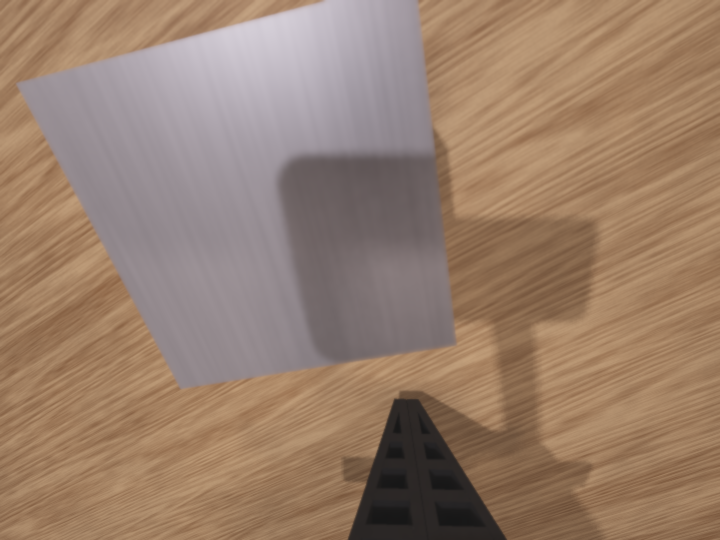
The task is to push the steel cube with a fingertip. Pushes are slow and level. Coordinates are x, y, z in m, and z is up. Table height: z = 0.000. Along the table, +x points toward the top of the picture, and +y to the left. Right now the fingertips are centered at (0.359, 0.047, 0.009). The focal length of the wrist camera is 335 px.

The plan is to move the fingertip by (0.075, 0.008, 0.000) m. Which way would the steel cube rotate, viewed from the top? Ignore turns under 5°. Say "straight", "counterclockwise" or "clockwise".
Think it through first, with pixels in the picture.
The push goes from (404, 415) to (393, 236).
In the picture, it goes mostly up.
The center of mass is at (299, 198). Projected to the push's height, it's at (311, 185).
The push's line passes right of the center of mass.
Pushing up, right of the center of mass, turns it counterclockwise.
Answer: counterclockwise

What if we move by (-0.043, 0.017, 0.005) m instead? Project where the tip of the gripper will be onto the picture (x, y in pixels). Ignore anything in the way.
(362, 496)
